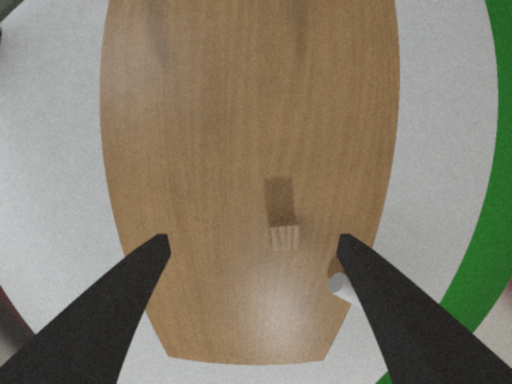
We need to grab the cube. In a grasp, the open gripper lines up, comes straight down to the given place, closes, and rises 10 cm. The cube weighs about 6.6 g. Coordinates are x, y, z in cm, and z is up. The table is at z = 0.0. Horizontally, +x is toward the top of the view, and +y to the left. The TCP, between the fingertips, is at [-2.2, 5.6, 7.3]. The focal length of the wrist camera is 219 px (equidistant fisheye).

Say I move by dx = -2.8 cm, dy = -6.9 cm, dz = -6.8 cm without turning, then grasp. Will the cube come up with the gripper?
No.

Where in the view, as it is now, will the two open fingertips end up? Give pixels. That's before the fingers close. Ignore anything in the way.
[282, 228] and [375, 224]

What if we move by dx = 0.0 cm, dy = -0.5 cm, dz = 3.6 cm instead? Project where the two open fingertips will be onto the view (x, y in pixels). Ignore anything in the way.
[153, 289] and [374, 286]

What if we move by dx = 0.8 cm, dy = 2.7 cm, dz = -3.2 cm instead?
[148, 205] and [282, 206]
